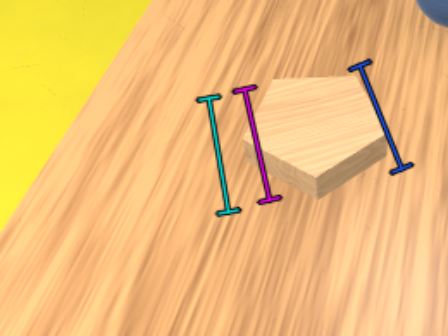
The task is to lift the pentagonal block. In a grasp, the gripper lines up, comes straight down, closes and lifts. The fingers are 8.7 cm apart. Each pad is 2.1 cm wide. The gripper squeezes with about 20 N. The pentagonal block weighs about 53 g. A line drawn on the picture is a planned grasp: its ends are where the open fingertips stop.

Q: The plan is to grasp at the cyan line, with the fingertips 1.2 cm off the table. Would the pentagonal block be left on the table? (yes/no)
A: yes
